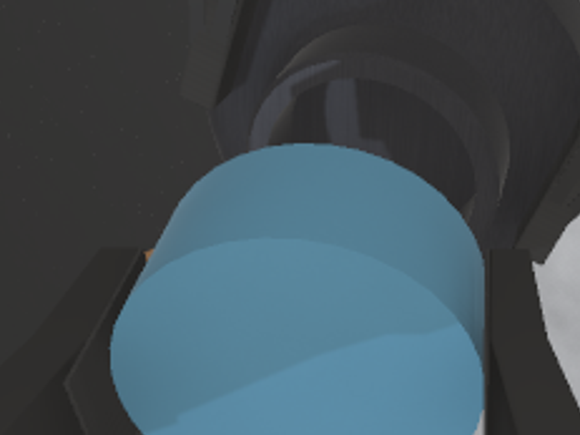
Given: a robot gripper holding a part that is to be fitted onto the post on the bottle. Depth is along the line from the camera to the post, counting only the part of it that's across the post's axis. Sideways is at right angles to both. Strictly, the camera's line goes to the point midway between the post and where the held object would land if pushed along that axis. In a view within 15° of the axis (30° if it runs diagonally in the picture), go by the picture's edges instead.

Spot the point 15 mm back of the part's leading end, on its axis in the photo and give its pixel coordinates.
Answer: [313, 338]

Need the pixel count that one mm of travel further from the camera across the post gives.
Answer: 4.0

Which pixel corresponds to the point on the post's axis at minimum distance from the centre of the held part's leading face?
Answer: [327, 261]

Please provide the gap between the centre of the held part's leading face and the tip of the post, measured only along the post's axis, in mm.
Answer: 29.6

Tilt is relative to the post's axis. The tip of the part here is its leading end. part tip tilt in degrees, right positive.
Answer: -8

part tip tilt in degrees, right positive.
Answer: -8

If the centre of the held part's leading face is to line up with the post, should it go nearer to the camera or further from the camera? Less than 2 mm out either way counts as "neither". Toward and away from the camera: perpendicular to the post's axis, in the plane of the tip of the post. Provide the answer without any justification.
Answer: nearer

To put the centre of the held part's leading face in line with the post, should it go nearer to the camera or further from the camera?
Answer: nearer

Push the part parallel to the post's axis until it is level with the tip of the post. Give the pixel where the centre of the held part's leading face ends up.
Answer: [370, 200]

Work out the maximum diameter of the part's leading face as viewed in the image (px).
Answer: 324

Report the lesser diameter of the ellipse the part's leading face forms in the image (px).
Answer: 250

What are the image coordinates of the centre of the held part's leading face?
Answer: [327, 284]

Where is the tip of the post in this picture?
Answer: [370, 179]
